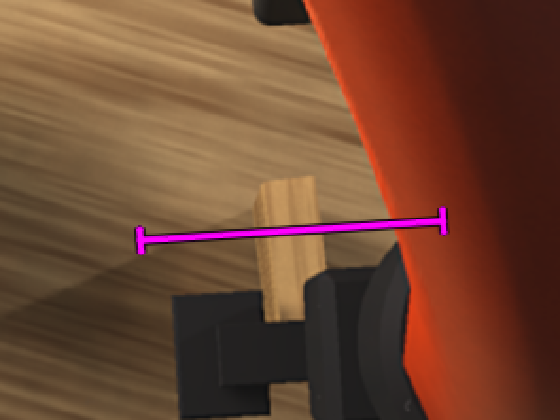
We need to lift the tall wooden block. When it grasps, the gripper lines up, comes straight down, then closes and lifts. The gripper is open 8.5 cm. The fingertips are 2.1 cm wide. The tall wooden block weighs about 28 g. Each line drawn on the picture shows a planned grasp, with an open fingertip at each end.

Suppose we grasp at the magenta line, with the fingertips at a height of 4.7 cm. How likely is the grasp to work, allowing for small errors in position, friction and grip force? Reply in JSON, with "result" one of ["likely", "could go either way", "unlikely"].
{"result": "likely"}
